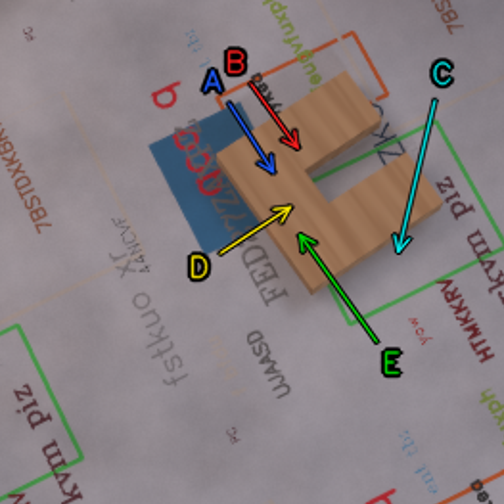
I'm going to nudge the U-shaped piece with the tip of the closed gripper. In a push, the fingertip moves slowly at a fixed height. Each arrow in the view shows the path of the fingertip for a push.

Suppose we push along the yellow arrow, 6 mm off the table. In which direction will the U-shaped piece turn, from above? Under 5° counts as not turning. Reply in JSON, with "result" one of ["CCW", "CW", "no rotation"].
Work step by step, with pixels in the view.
The push goes from (220, 253) to (290, 207).
In the view, it goes mostly right.
The center of mass is at (324, 184).
The push's line passes through the center of mass.
Pushing right, through the center of mass, slides it with almost no turn.
Answer: {"result": "no rotation"}
